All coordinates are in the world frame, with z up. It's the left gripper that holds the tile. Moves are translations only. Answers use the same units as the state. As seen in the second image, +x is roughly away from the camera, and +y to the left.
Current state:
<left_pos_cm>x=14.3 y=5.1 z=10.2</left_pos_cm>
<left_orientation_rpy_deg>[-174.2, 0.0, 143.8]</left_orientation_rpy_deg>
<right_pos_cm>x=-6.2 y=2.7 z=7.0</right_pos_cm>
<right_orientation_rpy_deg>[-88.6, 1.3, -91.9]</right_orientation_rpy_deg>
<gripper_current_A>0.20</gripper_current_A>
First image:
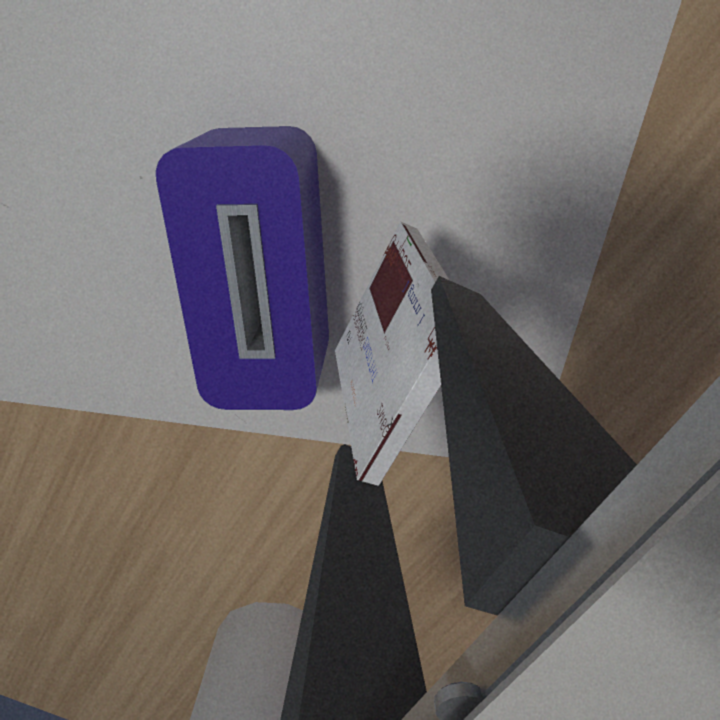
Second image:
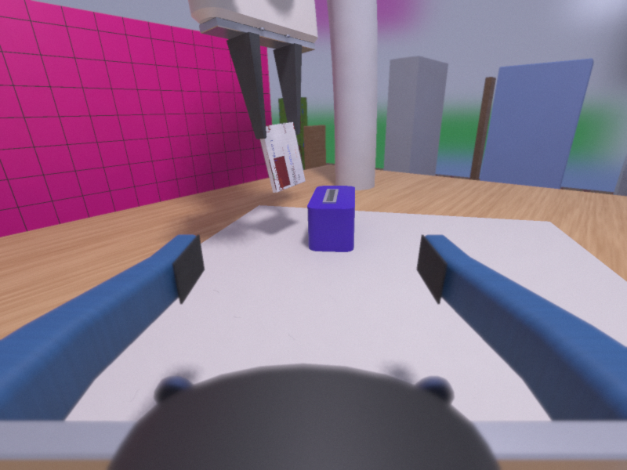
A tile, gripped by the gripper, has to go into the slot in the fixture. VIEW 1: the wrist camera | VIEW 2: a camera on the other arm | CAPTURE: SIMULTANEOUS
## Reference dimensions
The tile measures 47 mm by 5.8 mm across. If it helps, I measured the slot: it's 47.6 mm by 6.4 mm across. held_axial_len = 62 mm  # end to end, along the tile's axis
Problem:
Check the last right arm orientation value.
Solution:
[-88.6, 1.3, -91.9]
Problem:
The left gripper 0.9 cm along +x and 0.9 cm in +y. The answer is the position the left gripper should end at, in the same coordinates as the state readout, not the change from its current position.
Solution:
x=15.2 y=6.0 z=10.2
